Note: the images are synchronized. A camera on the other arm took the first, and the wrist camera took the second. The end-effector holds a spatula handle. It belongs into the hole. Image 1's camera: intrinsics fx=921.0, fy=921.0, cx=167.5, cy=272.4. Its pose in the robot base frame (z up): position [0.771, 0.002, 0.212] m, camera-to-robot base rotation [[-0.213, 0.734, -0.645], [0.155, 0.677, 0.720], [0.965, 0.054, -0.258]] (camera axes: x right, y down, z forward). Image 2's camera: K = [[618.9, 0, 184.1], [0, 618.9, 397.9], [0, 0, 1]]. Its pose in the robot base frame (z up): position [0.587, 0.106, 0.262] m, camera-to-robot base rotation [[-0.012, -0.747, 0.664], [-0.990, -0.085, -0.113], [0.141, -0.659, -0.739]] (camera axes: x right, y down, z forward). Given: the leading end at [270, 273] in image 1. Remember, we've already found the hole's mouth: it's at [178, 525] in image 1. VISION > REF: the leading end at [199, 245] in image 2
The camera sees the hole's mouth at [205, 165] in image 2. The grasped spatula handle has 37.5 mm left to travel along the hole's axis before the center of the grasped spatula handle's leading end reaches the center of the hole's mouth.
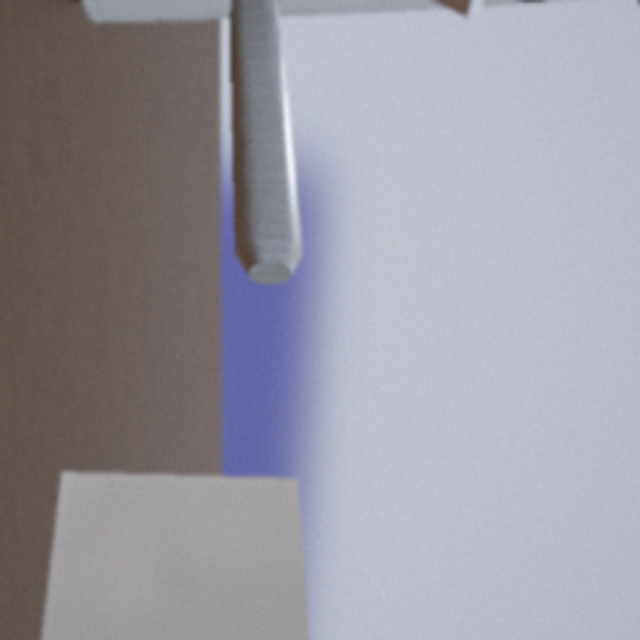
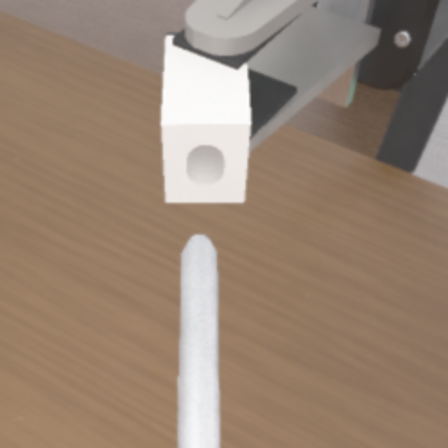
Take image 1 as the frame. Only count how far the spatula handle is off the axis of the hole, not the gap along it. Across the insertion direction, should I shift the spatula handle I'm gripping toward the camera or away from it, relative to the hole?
I should shift it toward the camera.

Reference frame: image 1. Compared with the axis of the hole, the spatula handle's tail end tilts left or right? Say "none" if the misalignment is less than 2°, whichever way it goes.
none
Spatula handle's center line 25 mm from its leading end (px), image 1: [262, 152]
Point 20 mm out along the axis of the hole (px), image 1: [182, 371]
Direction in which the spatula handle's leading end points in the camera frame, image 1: [-0.03, 0.73, -0.68]
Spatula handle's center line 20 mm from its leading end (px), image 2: [199, 327]
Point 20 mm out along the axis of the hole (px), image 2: [205, 224]
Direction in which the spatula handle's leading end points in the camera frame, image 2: [0.02, -0.86, 0.52]
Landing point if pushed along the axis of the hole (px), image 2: [199, 123]
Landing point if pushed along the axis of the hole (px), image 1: [286, 535]
